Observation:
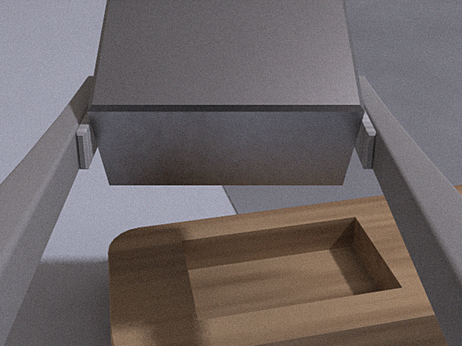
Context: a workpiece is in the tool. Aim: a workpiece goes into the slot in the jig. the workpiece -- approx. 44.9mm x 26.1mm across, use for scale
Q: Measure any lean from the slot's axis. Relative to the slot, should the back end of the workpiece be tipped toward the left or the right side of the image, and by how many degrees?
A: Toward the left side, 2 degrees
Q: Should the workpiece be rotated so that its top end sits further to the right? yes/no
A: no
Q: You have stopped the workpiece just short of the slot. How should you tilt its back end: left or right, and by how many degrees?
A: Left, 2°
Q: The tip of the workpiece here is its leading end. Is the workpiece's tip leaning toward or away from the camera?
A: It's leaning away from the camera.
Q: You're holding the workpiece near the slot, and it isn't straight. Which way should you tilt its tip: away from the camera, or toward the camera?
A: toward
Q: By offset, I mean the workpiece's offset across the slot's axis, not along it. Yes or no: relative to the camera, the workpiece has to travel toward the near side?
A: No
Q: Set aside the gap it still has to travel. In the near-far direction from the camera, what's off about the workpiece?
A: It's too near the camera.
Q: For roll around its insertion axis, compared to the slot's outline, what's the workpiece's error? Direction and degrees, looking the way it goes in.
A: Clockwise 11°
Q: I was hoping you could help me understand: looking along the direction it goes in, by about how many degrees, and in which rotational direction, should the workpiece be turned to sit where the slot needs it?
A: 11° counterclockwise
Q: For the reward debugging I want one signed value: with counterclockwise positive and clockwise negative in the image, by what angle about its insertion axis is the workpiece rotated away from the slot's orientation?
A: -11°
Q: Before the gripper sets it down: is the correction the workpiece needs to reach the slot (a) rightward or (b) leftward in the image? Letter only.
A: a
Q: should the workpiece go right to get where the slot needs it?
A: yes
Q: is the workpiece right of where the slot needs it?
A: no
